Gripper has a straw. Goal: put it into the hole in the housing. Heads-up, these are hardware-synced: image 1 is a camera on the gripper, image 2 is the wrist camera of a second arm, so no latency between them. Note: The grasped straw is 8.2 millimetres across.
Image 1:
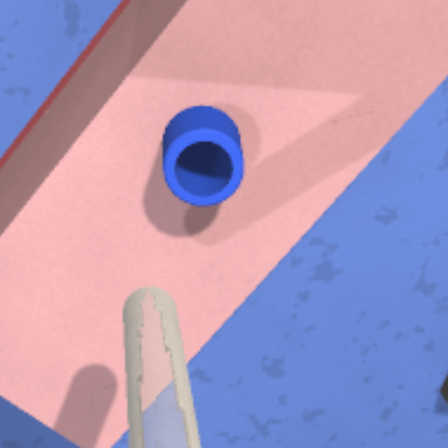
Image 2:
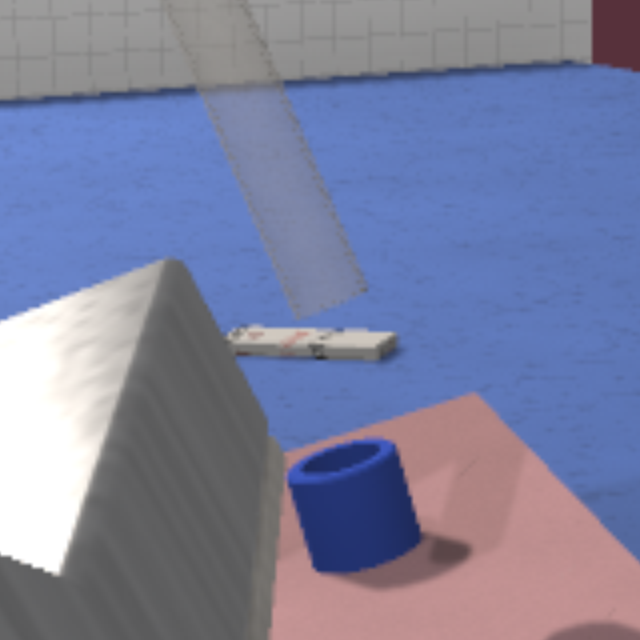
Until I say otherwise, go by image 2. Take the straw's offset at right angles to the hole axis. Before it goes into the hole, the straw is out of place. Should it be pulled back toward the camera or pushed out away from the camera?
Pushed out

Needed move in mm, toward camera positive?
-16.7 mm

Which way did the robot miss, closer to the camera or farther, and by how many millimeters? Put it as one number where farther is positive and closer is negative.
-16.7 mm

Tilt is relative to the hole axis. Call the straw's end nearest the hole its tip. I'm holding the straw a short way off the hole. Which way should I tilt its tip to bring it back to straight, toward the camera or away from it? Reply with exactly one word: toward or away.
away

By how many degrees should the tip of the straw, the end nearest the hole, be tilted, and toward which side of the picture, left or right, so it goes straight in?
7° to the left

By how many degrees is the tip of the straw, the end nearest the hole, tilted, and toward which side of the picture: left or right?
7° to the right

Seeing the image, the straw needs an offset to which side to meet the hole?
The left

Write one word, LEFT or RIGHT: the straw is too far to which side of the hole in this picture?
RIGHT
